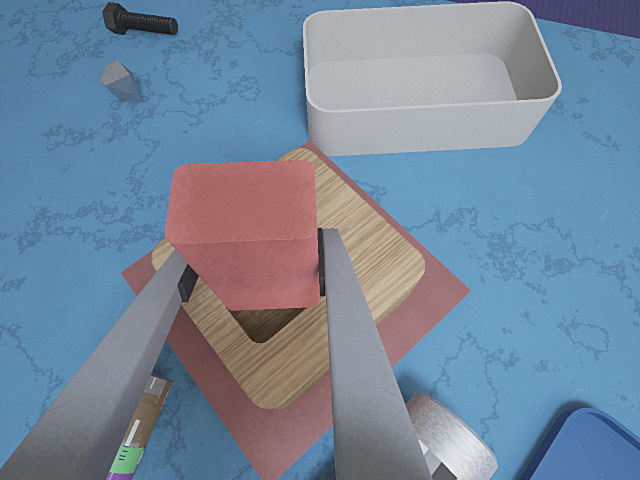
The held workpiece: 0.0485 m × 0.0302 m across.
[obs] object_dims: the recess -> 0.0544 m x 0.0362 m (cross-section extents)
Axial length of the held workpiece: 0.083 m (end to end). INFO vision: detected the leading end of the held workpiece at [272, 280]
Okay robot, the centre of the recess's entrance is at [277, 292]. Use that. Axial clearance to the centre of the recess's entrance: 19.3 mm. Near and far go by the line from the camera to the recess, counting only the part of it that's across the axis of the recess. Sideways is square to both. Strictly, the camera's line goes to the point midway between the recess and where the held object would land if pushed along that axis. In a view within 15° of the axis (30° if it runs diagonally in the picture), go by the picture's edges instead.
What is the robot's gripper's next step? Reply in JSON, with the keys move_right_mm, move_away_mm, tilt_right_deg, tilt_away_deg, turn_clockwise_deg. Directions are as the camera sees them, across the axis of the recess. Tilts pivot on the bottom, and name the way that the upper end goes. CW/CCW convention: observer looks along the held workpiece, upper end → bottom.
{"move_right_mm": -0.3, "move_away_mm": -0.4, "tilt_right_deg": -1, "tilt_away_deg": 0, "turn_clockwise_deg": -39}
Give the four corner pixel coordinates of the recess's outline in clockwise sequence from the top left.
[219, 299], [293, 241], [333, 285], [258, 349]
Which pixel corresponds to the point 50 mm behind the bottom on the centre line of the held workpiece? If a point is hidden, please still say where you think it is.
[257, 241]
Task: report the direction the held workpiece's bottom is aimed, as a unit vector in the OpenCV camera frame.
[0.01, 0.42, 0.91]
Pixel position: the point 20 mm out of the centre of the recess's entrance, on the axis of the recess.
[272, 281]
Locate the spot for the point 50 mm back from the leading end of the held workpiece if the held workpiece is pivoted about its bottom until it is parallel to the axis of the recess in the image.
[257, 241]
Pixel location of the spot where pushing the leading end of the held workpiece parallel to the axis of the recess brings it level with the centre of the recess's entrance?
[277, 291]
